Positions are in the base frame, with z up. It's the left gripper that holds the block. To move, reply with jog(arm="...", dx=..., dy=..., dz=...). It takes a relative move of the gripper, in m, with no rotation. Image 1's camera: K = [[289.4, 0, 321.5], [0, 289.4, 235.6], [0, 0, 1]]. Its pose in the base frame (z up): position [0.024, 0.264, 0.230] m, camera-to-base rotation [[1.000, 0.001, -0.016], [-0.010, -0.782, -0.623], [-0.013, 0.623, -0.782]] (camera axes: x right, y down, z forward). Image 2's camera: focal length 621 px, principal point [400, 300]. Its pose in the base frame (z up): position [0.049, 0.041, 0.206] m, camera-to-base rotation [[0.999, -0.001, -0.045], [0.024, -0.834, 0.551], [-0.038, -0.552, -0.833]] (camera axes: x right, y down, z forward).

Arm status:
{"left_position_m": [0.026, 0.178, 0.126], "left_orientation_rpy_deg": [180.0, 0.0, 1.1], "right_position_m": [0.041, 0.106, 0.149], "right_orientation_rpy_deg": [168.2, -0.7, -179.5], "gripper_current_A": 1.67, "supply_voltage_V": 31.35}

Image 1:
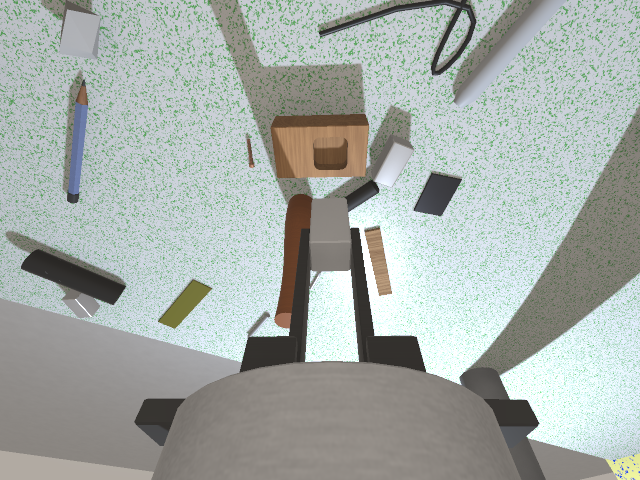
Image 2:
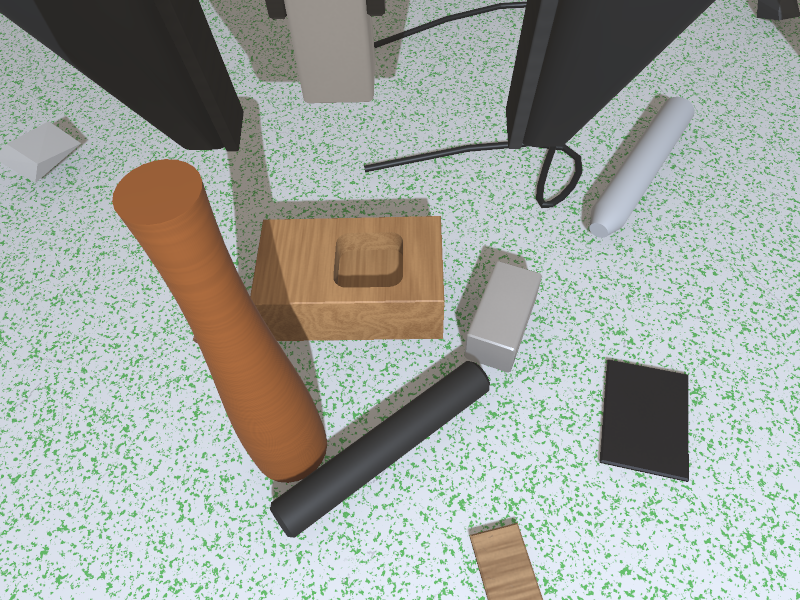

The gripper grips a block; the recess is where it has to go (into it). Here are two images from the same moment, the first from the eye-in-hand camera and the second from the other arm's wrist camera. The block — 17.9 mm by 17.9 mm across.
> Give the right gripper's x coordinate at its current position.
0.041 m
